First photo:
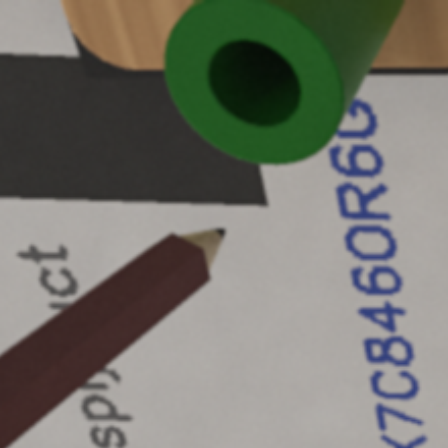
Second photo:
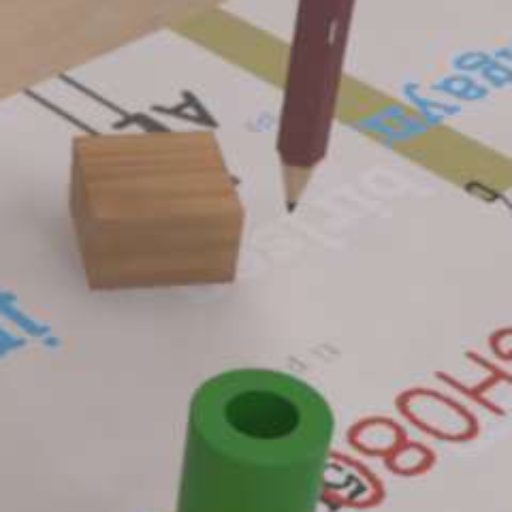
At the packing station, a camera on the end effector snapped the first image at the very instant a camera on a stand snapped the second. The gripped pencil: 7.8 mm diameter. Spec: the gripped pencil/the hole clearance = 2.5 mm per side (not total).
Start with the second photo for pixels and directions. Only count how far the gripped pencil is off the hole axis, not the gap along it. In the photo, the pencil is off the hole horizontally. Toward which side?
The left side
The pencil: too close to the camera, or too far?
Too far
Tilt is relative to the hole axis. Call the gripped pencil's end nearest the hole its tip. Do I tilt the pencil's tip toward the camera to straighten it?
Yes.
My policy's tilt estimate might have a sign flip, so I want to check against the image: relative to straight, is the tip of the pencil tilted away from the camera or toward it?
The tip is tilted away from the camera.
